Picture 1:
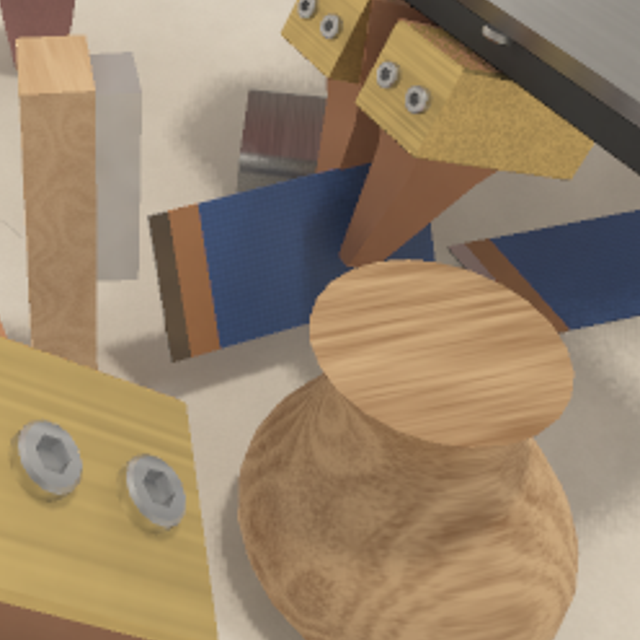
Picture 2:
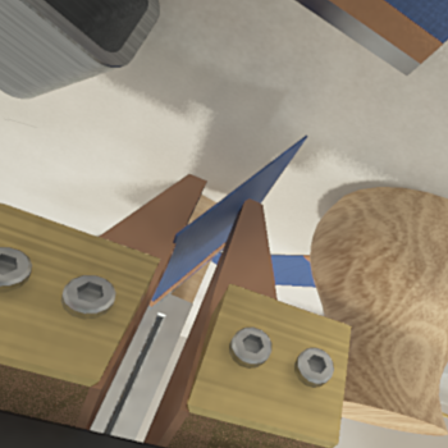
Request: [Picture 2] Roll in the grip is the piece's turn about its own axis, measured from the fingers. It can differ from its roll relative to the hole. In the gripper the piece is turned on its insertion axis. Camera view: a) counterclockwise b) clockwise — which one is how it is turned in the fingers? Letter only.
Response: b
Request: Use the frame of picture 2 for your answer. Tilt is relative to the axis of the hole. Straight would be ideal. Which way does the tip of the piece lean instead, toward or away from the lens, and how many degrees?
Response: Away from the lens, 14°
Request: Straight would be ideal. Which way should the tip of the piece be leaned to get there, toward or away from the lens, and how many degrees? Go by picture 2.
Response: Toward the lens, 14°
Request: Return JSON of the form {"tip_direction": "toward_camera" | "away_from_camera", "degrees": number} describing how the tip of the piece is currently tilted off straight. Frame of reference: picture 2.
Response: {"tip_direction": "away_from_camera", "degrees": 14}
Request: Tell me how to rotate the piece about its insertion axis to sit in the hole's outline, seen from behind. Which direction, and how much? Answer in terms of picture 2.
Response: Counterclockwise, 26 degrees
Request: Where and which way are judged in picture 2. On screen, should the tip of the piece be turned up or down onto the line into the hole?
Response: up
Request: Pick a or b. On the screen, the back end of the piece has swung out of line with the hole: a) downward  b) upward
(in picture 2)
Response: b
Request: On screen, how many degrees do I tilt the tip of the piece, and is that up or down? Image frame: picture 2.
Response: 9°, up
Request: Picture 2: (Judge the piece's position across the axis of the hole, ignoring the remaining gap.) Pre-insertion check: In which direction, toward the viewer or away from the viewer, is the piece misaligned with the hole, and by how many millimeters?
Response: Away from the viewer, 15 mm
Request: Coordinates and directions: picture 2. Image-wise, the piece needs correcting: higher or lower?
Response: Lower
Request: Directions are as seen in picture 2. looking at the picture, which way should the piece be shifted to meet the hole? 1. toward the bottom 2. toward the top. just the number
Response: 1
